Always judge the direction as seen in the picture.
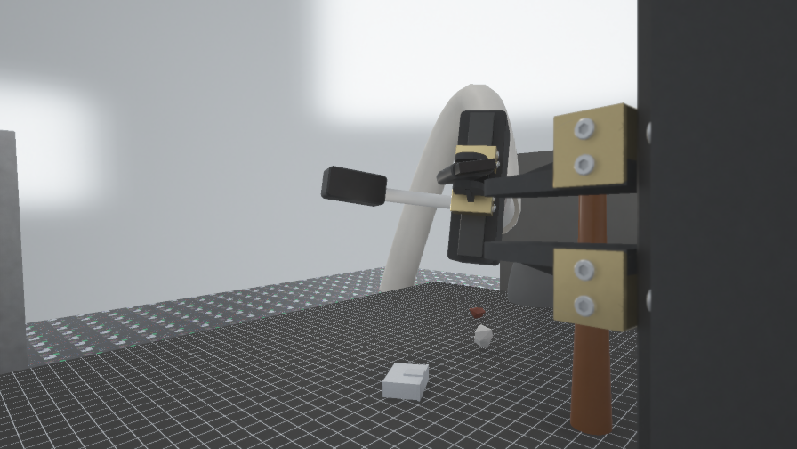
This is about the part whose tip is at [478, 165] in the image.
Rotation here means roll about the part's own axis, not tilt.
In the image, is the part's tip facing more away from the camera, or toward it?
Toward
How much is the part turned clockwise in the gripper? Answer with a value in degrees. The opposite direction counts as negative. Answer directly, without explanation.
-15.5
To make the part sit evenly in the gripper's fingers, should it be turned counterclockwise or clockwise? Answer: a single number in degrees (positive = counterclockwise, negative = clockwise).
-15.5
